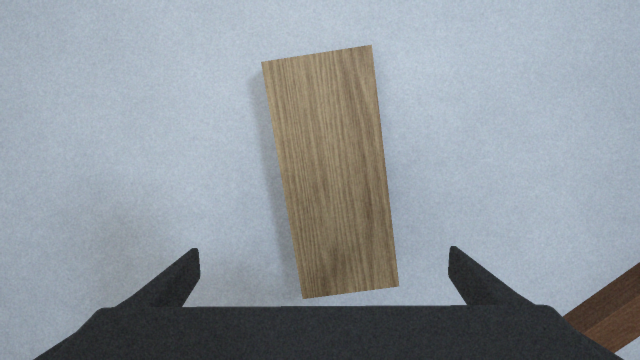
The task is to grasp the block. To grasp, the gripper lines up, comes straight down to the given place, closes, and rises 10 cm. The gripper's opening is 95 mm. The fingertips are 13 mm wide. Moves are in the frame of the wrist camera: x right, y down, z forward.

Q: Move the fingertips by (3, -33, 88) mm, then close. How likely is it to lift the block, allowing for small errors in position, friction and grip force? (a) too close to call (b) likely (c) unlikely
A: b

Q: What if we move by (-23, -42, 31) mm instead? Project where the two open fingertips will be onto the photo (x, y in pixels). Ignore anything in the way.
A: (168, 157) and (376, 155)

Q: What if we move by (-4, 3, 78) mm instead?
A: (232, 240) and (398, 239)

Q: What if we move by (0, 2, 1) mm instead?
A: (200, 266) and (447, 264)

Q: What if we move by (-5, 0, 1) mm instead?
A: (186, 261) and (433, 259)
